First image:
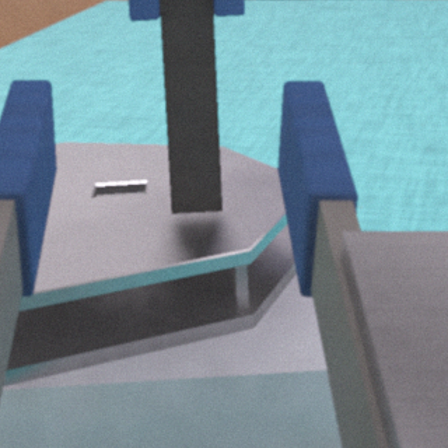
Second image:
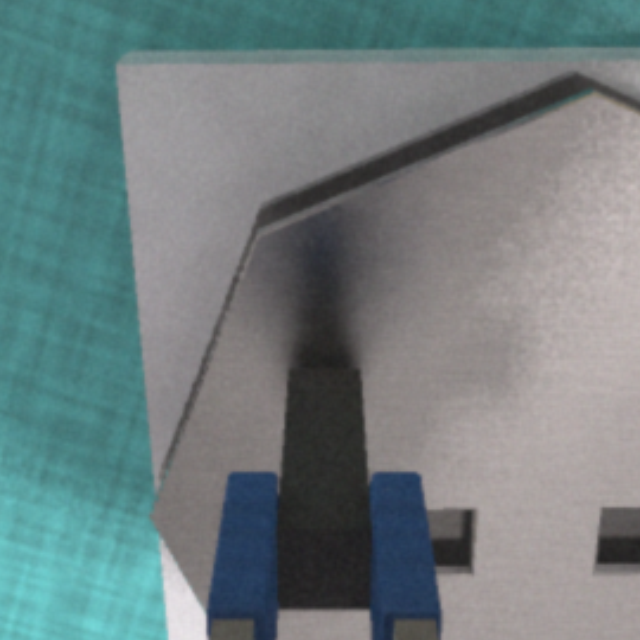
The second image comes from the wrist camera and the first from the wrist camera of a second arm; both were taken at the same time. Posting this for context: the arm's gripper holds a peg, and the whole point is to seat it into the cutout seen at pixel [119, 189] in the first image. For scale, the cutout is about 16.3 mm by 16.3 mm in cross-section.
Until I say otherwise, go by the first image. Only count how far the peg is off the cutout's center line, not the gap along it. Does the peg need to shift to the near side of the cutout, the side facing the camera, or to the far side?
far
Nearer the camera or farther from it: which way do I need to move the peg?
Farther from it.
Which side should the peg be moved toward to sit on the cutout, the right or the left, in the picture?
left
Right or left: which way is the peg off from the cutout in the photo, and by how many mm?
Right, 22.8 mm
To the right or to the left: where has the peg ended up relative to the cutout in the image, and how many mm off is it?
To the right, 22.8 mm
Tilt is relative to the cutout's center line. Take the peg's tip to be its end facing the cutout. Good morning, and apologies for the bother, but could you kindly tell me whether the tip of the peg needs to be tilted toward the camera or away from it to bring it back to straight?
Toward
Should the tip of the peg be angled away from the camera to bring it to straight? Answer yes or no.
no
